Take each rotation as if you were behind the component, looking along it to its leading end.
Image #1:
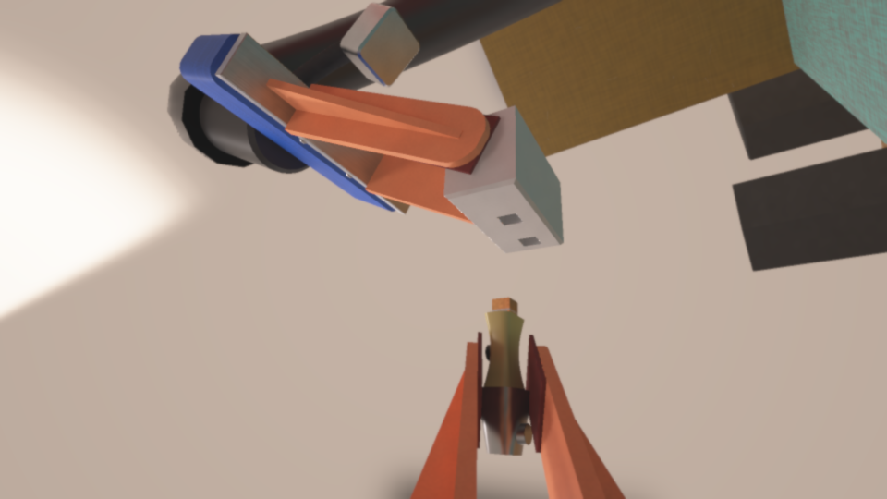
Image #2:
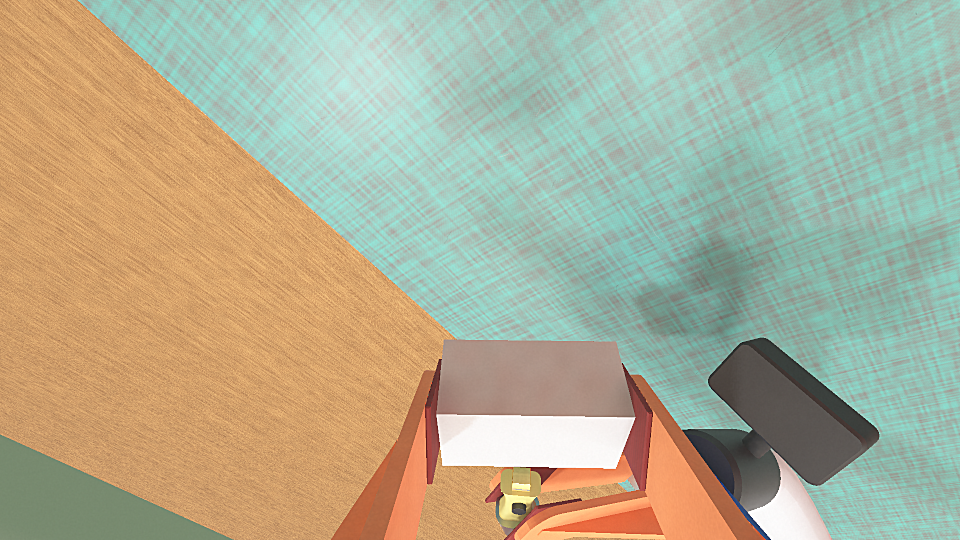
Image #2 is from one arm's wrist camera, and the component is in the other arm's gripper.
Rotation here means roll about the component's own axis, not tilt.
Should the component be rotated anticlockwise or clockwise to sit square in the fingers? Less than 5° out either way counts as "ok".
Clockwise
